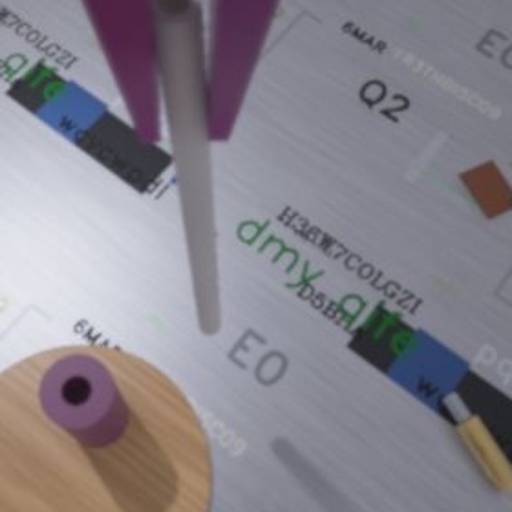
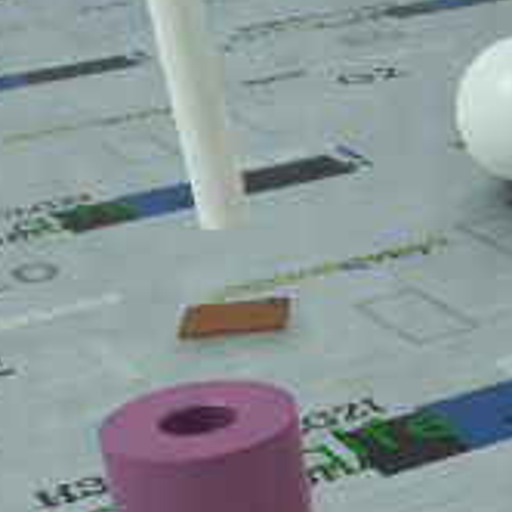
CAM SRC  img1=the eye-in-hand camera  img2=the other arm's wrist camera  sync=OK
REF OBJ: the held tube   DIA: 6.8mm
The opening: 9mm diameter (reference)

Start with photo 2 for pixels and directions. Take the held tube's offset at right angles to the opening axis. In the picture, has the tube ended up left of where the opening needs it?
No

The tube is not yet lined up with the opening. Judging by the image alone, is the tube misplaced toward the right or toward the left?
Toward the right

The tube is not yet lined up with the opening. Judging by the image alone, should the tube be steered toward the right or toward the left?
Toward the left

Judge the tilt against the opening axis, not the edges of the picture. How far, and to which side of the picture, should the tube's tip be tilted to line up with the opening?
4° to the left

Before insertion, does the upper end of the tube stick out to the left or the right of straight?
left

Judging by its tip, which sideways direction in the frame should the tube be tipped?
Left

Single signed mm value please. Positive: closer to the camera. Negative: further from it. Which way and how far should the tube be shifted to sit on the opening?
43.6

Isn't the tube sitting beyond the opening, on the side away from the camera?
Yes

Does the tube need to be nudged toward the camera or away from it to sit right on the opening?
Toward it
